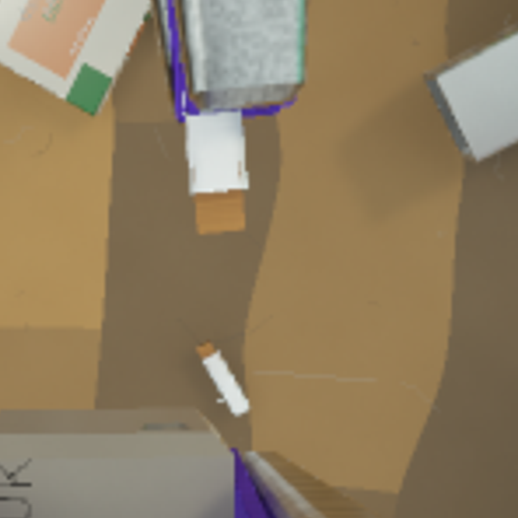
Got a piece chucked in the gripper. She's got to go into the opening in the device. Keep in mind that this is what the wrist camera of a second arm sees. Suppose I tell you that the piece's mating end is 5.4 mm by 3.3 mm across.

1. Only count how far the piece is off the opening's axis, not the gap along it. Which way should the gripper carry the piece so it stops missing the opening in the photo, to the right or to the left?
It should carry it to the left.
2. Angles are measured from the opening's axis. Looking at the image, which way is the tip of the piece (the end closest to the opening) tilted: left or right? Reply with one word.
right
